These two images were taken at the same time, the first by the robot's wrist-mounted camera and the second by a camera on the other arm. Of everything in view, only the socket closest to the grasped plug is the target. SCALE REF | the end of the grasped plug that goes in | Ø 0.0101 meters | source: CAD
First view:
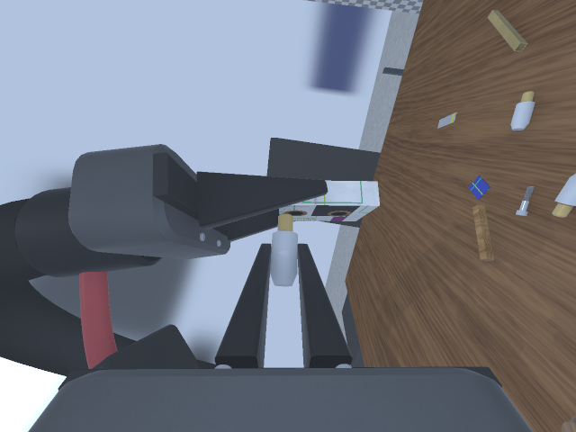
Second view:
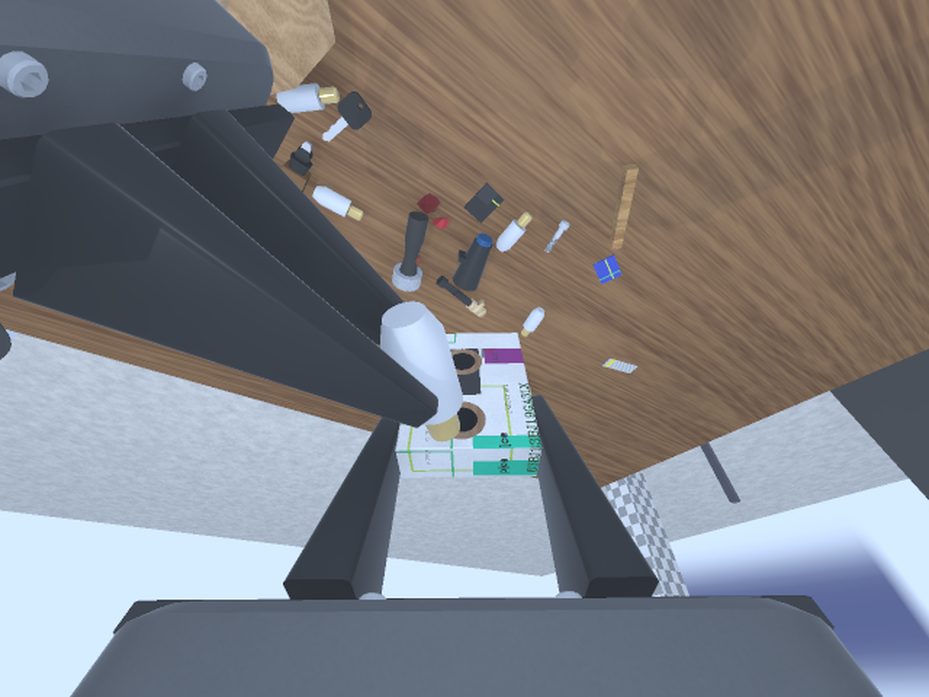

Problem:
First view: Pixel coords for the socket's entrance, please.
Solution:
[295, 213]
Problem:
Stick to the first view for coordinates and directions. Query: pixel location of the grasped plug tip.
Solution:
[285, 215]
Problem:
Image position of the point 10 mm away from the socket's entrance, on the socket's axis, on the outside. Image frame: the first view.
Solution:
[295, 227]
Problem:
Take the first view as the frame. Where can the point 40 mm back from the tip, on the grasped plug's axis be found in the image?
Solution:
[283, 276]
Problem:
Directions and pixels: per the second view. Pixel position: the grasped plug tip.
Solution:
[445, 431]
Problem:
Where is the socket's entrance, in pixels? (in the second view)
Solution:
[461, 419]
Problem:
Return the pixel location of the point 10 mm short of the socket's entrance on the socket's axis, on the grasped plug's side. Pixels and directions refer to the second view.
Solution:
[461, 398]
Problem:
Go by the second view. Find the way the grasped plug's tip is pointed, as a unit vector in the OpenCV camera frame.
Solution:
[0.18, 0.76, 0.63]
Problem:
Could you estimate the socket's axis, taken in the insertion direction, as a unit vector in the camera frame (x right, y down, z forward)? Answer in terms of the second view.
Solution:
[0.01, 0.79, 0.62]
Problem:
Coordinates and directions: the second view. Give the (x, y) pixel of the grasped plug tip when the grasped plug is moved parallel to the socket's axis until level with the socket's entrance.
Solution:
[446, 436]
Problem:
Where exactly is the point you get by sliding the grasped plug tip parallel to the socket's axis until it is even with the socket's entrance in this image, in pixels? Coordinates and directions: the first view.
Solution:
[285, 211]
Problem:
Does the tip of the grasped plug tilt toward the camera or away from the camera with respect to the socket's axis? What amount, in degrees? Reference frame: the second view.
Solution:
Away, 1 degree
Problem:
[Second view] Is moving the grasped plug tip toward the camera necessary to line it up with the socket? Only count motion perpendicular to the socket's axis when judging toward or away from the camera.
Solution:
No
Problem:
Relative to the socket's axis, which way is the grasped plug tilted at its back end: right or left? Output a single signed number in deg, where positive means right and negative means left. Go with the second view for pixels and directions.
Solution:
-10
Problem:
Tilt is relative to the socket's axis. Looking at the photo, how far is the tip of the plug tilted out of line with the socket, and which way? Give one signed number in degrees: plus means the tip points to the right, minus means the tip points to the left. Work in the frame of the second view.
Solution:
10°
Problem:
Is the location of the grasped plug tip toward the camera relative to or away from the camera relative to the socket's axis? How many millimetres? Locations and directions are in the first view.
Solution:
Toward, 5.2 mm
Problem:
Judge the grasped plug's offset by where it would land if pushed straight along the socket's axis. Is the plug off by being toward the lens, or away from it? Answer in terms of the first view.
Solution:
Toward the lens, 5.2 mm.
